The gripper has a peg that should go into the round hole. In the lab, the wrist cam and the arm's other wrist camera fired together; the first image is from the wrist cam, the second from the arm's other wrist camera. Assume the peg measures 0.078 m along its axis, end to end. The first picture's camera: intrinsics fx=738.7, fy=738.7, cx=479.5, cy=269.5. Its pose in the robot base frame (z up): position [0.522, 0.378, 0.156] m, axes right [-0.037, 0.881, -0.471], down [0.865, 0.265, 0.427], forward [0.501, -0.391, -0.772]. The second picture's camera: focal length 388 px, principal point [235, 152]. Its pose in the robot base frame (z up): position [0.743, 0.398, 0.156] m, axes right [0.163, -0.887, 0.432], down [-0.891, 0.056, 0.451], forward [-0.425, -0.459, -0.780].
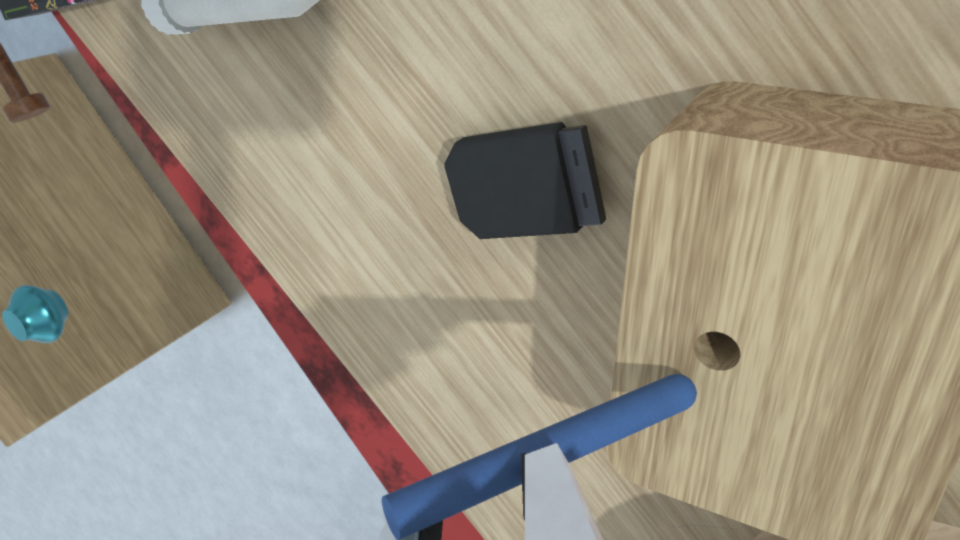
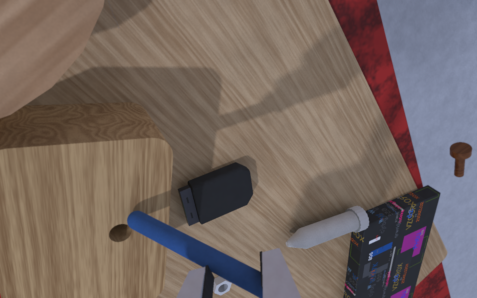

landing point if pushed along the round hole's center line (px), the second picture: [129, 214]
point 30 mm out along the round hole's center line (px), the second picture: [135, 277]
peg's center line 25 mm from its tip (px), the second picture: [172, 238]
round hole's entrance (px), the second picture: [120, 233]
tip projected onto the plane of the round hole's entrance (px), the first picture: [693, 381]

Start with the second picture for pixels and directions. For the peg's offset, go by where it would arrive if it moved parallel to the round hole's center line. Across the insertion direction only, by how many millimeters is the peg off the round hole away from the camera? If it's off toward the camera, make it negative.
-8.9 mm

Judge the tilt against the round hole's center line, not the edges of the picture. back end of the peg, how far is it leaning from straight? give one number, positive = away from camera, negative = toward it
+7°

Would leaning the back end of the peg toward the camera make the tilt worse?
No

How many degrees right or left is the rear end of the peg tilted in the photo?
32° right.

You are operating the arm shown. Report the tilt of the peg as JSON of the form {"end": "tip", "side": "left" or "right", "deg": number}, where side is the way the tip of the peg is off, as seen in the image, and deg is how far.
{"end": "tip", "side": "left", "deg": 32}
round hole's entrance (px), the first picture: [716, 351]
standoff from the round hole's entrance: 2.2 mm
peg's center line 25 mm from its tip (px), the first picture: [607, 423]
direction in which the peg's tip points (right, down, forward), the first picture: [0.87, -0.26, 0.42]
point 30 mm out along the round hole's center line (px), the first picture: [683, 428]
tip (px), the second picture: [130, 216]
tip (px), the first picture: [691, 386]
